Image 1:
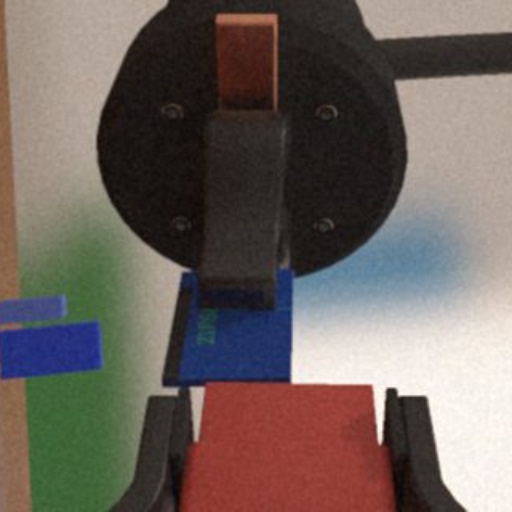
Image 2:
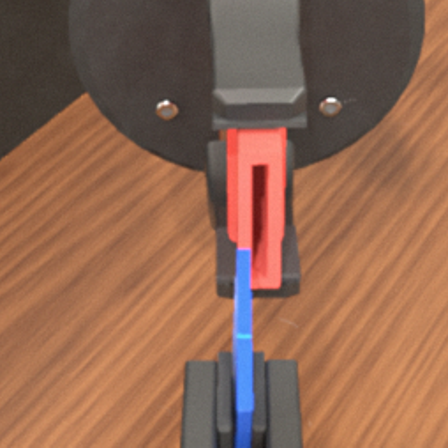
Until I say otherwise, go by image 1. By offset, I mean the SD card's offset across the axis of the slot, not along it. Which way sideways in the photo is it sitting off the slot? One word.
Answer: left
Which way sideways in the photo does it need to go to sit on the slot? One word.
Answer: right
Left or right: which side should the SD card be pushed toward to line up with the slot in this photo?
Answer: right
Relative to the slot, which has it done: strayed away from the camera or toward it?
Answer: away
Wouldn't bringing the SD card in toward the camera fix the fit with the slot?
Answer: Yes
